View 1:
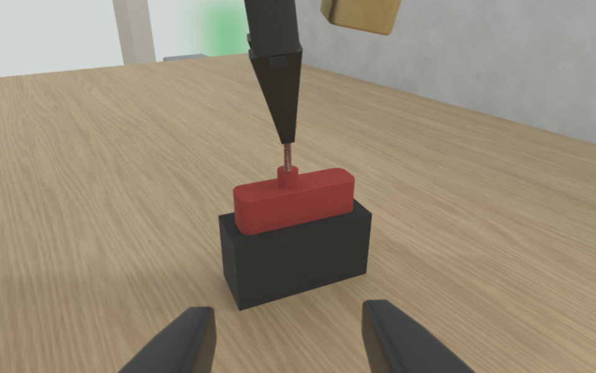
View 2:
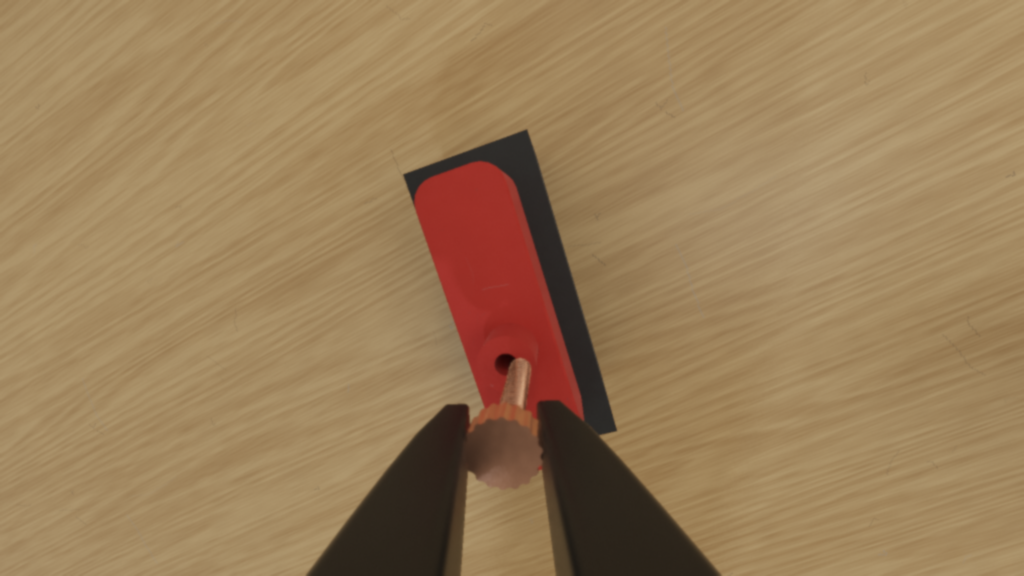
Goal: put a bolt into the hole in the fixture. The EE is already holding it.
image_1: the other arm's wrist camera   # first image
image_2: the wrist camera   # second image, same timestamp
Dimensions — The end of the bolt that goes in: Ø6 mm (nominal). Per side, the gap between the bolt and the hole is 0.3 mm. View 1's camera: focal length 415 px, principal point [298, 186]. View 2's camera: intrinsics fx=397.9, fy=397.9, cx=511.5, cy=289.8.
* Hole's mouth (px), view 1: [287, 169]
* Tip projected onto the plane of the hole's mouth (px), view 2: [521, 366]
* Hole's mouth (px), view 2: [506, 364]
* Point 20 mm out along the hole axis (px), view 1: [287, 145]
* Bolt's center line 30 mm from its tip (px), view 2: [508, 426]

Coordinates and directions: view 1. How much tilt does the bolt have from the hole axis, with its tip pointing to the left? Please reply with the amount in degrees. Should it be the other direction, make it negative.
-1
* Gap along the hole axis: 1.3 mm
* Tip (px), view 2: [520, 368]

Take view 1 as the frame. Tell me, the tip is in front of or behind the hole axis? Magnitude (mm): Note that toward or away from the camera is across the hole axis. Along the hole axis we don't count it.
In front, 4.1 mm
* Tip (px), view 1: [287, 170]

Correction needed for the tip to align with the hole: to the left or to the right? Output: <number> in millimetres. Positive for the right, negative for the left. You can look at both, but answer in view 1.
0.0
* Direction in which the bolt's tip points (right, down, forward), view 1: [0.01, 0.89, 0.46]
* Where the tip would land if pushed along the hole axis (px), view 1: [287, 171]
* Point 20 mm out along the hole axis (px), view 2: [495, 397]
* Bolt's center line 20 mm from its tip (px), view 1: [287, 145]
